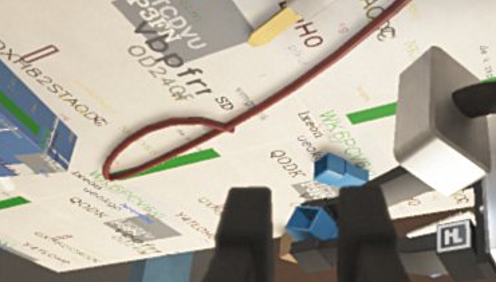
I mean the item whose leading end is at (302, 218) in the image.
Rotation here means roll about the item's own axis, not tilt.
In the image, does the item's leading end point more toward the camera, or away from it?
Toward

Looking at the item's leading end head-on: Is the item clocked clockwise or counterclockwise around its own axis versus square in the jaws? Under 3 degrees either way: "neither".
Clockwise

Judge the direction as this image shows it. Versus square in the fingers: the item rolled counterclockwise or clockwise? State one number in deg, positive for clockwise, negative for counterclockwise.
20
